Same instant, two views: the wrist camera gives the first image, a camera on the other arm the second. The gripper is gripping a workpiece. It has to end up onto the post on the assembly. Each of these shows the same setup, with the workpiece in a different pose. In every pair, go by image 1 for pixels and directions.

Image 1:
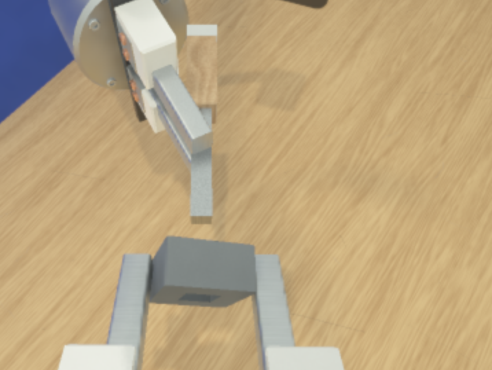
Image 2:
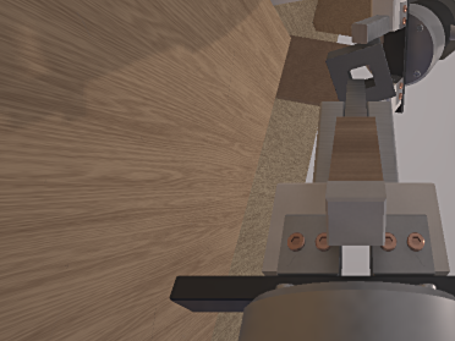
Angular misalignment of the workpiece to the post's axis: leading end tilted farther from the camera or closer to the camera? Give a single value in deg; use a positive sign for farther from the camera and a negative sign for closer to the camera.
0
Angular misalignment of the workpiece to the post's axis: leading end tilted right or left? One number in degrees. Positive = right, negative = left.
0
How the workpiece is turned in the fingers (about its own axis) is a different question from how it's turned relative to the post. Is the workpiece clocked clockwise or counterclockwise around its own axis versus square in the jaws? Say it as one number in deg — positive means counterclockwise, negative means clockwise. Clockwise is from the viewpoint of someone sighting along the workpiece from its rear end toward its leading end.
-17
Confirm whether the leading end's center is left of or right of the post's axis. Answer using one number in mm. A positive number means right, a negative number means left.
-0.7
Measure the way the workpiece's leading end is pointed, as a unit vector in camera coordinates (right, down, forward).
[0.01, -0.94, 0.34]

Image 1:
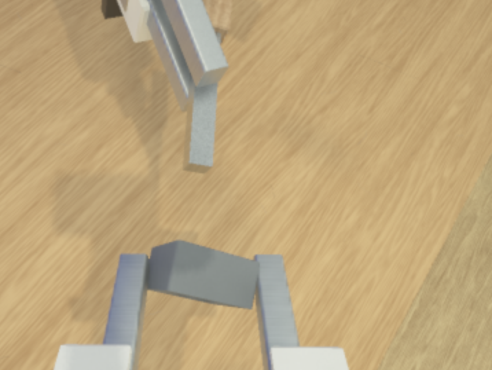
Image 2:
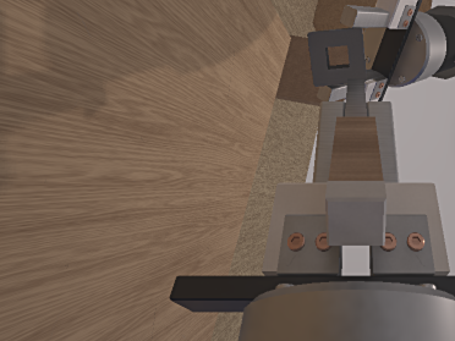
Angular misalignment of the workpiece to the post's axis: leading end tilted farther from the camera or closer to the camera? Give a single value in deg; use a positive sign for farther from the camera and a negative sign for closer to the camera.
2
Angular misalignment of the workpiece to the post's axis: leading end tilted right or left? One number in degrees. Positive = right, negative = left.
8
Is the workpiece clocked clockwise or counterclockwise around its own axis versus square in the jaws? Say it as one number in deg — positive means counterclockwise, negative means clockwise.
-24
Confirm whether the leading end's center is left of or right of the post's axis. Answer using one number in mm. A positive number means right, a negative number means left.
4.1
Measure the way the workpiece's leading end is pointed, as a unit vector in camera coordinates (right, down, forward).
[0.20, -0.96, 0.18]

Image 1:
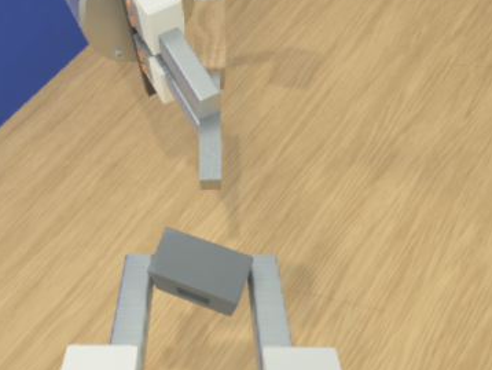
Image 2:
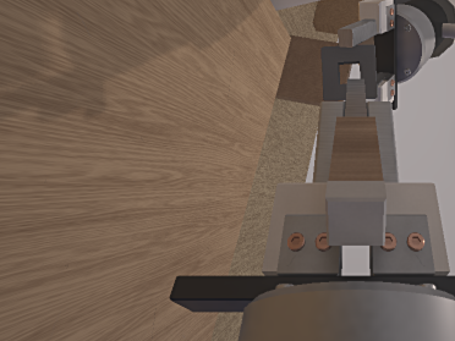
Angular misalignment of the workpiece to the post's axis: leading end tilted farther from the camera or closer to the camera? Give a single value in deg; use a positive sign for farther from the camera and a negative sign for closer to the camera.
0
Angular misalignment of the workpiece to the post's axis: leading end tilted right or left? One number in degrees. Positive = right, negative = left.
20
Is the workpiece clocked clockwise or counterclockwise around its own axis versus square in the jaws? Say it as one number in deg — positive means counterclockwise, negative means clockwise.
0
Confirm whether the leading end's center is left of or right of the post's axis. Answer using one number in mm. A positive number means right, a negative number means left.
-0.9
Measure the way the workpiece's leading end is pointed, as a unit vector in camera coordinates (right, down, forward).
[0.36, -0.89, 0.28]

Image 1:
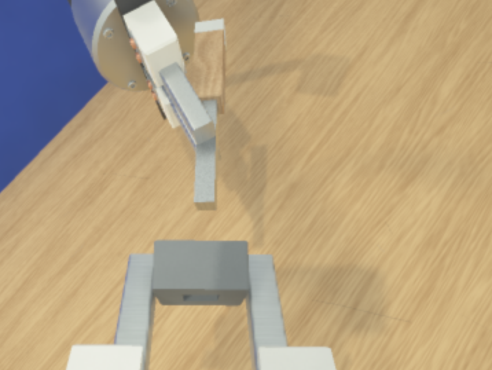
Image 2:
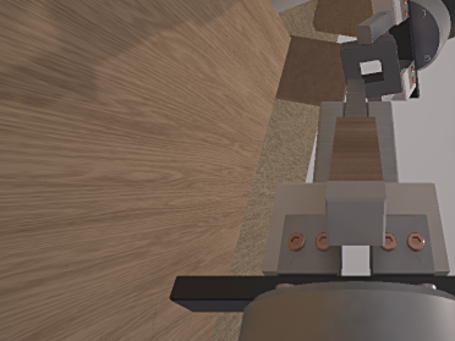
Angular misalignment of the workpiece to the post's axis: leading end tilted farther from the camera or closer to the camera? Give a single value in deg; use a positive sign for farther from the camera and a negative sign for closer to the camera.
-1
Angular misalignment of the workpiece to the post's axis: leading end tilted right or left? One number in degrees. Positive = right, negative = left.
-2
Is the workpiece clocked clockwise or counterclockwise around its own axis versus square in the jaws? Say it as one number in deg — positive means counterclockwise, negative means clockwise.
0
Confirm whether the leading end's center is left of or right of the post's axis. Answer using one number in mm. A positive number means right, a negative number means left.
-1.2
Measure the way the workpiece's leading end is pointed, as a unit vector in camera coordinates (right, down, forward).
[0.01, -0.95, 0.32]

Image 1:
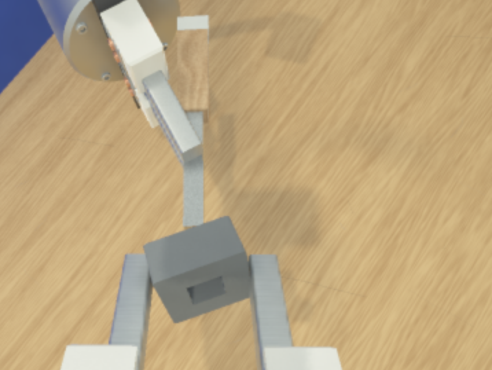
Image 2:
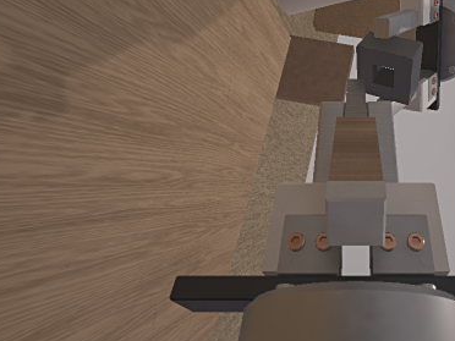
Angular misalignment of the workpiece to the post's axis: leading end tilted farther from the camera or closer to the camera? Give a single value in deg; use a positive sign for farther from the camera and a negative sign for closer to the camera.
29
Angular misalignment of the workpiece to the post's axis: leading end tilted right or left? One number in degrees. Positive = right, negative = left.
-16
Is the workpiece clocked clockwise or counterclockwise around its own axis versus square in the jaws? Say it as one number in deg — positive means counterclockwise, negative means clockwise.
10
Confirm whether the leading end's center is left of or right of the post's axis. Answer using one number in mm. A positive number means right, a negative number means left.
0.0
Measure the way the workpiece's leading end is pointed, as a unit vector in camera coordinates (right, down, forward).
[-0.27, -0.75, 0.60]

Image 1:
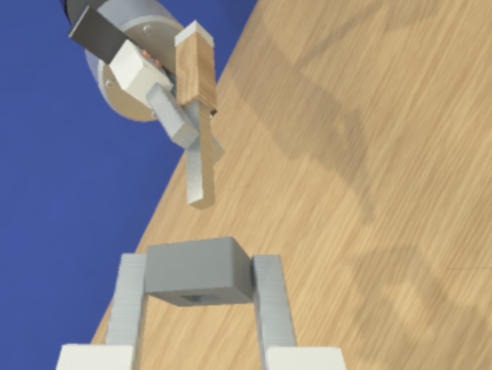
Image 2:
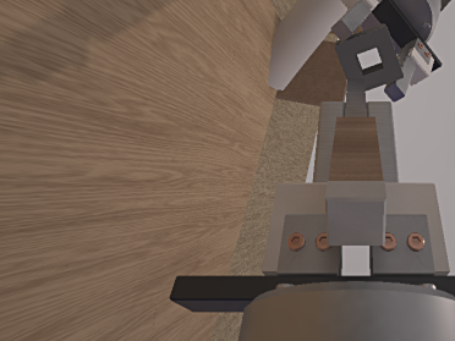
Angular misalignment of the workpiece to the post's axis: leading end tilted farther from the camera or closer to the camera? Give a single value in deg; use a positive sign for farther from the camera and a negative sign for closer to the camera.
-2
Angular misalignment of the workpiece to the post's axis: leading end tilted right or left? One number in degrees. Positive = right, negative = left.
3
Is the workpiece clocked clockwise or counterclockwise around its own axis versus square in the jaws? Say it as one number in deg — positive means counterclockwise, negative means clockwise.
20
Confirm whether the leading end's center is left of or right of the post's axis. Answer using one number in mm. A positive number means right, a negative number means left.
-0.4
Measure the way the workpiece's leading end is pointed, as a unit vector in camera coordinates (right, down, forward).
[0.01, -0.95, 0.32]
